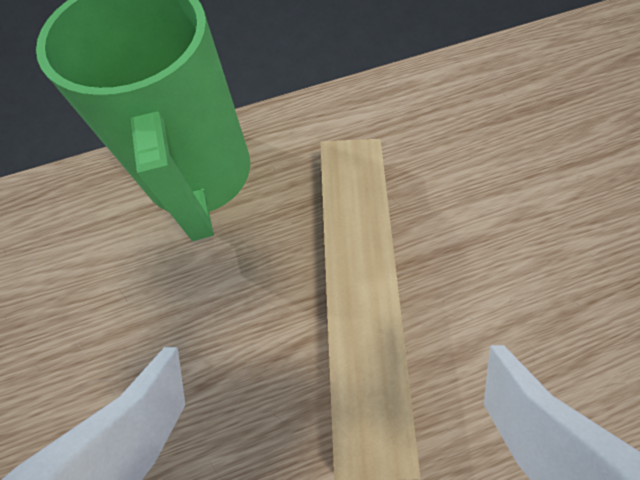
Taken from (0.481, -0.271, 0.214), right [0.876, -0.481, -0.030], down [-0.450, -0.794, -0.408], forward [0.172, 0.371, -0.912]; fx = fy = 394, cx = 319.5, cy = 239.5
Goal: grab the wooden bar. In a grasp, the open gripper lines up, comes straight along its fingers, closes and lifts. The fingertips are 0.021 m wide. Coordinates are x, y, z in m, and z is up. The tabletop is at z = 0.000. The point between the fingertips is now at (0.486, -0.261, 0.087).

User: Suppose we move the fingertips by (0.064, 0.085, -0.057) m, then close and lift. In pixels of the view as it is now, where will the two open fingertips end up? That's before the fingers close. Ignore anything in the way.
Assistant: (272, 184) and (444, 181)

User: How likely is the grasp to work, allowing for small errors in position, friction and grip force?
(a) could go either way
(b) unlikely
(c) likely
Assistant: a

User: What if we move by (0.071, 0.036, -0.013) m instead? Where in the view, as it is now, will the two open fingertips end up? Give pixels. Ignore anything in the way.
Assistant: (326, 207) and (561, 203)

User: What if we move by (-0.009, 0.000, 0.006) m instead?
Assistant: (146, 390) and (470, 389)
